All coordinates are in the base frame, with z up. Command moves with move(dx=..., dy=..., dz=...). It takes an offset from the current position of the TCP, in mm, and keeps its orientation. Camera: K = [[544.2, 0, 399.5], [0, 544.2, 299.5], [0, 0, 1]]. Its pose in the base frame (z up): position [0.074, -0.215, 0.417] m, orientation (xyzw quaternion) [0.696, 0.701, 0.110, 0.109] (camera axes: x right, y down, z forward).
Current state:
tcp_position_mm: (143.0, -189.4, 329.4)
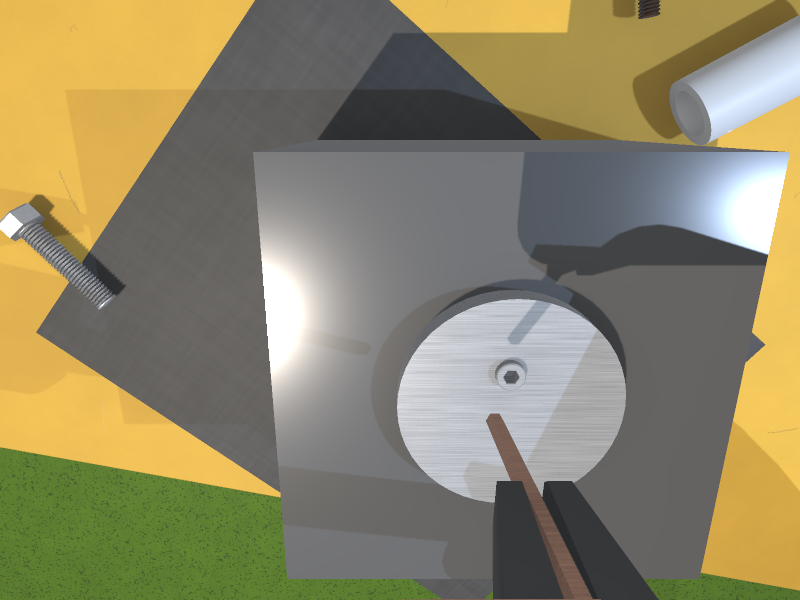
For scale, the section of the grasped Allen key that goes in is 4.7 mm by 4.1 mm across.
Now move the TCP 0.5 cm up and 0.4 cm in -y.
move(dx=0.0, dy=-4.0, dz=5.0)
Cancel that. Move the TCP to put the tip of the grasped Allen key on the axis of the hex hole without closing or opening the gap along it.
move(dx=0.7, dy=9.8, dz=0.0)
